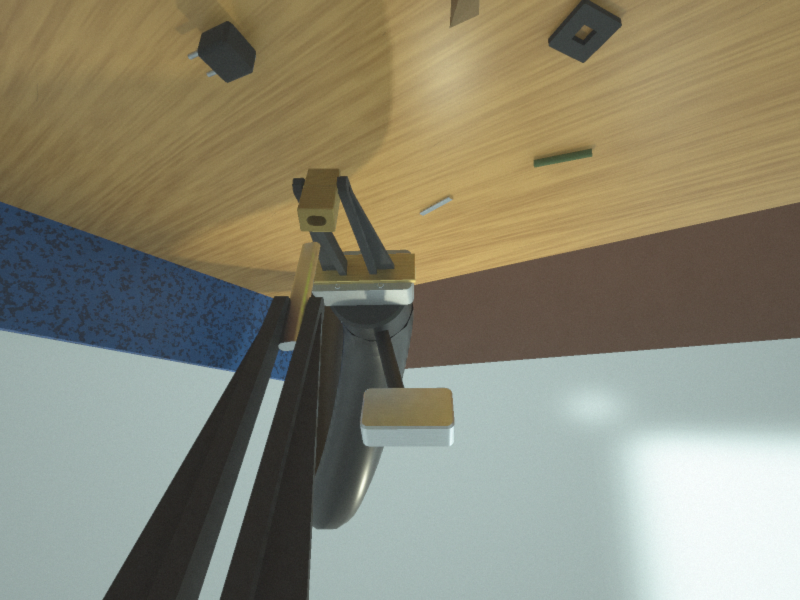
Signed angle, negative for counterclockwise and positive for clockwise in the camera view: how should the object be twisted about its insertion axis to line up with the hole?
13°

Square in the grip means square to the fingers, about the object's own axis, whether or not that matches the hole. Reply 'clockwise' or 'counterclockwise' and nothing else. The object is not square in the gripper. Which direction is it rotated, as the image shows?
counterclockwise

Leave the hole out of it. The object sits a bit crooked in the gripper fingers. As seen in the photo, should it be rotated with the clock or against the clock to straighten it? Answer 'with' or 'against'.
with

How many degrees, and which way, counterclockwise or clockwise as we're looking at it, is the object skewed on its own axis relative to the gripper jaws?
13 degrees counterclockwise
